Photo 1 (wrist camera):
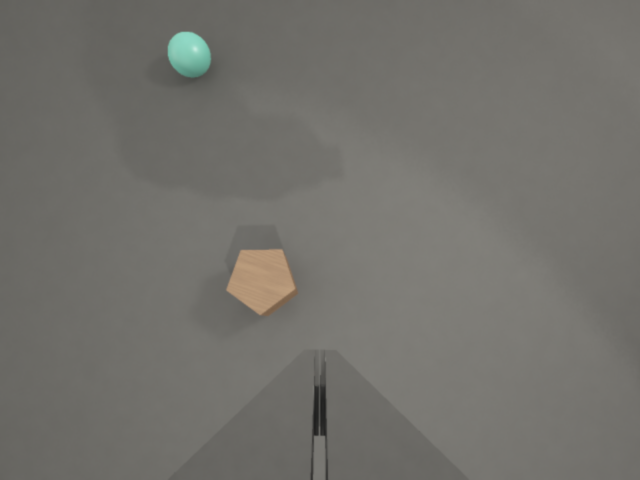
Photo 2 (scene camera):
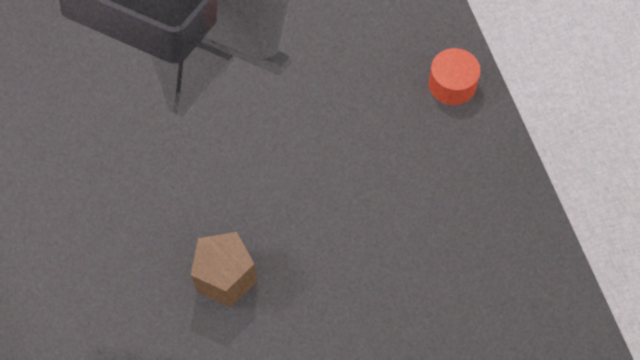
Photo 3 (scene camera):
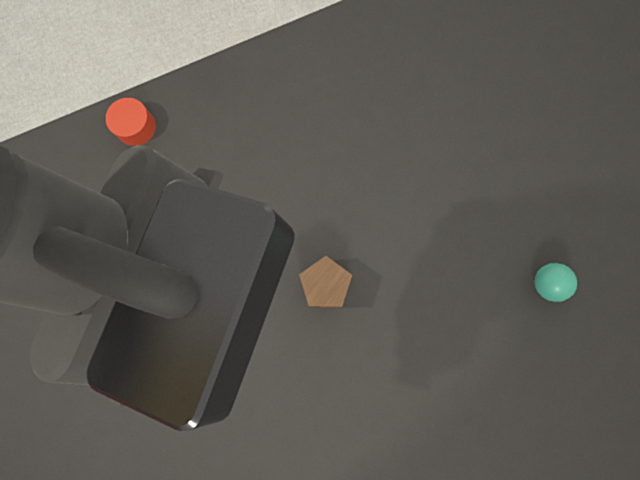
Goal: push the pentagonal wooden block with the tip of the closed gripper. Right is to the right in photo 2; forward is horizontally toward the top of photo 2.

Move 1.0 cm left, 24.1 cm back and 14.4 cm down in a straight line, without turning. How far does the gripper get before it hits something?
About 25.2 cm
